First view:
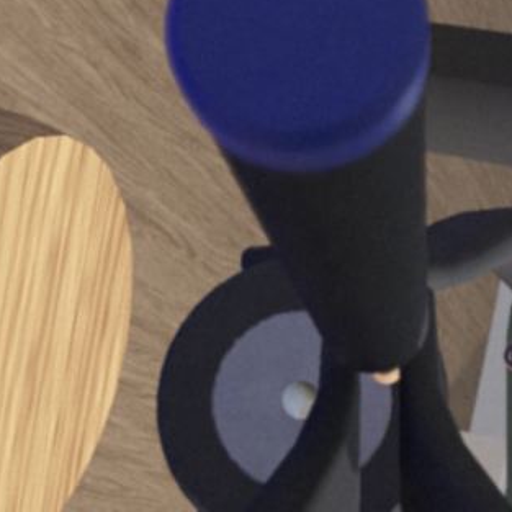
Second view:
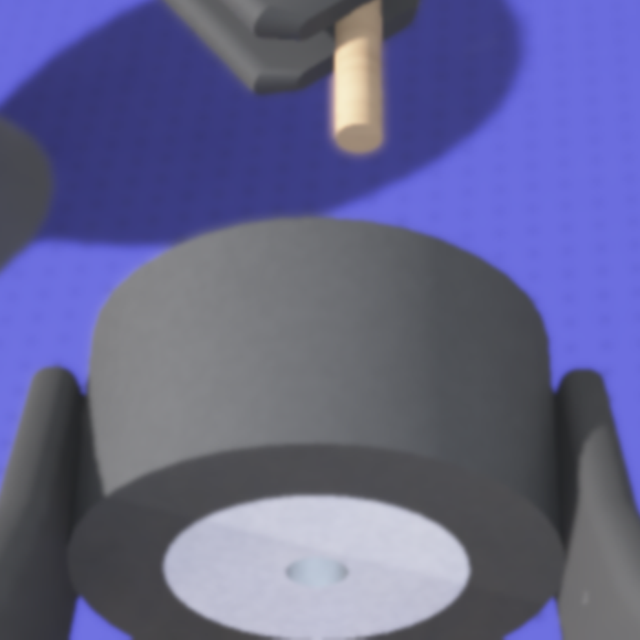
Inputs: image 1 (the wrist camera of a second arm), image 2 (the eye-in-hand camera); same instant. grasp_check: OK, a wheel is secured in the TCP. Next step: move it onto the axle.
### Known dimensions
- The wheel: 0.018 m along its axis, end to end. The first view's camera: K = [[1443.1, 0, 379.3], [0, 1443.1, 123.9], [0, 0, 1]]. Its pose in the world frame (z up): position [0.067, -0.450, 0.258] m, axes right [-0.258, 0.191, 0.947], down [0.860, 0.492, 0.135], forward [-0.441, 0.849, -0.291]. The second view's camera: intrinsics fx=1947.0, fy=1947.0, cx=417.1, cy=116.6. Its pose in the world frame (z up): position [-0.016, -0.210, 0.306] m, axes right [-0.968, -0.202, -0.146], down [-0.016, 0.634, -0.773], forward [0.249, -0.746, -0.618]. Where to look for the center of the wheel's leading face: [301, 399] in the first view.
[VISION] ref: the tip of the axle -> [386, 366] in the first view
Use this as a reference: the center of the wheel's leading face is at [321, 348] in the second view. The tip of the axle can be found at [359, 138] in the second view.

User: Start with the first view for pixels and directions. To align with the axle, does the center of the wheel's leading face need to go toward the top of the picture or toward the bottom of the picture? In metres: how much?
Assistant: 0.0022 m up

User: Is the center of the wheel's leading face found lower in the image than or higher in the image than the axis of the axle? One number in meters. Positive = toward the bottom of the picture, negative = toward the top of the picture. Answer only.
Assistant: 0.0022

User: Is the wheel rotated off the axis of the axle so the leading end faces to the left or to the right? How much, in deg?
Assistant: 1° left

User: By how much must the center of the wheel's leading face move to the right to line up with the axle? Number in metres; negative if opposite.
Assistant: 0.0097
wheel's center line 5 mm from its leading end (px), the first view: [305, 404]
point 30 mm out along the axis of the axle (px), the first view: [393, 395]
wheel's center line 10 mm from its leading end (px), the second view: [319, 471]
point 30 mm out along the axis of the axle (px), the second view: [360, 517]
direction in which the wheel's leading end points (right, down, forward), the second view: [-0.01, -0.76, 0.65]
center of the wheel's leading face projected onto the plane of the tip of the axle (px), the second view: [323, 218]
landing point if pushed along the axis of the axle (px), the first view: [291, 389]
